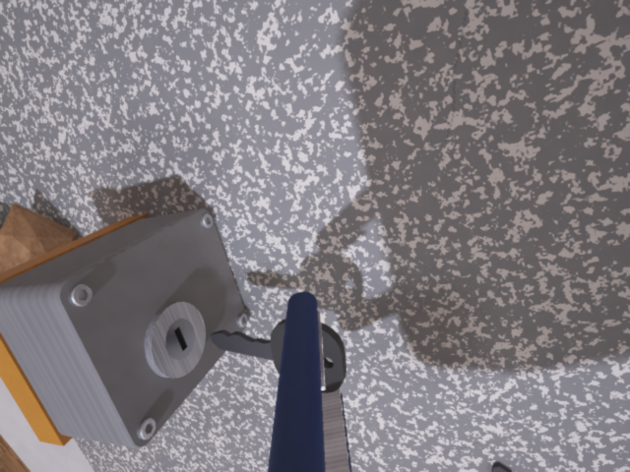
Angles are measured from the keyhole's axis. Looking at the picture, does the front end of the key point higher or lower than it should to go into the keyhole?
higher
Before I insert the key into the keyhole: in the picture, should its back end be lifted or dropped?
Lifted
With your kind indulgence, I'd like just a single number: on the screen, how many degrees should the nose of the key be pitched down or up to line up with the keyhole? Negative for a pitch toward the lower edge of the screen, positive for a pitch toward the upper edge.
-8.8°
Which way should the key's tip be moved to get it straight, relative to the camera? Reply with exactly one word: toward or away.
away
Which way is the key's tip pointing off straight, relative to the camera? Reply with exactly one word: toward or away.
toward
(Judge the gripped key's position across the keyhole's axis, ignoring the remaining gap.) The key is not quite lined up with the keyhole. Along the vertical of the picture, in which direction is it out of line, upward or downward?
Upward
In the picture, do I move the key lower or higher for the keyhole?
Move it lower in the picture.
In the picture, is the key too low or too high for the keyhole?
It's too high in the picture.
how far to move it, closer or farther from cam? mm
closer, 7 mm
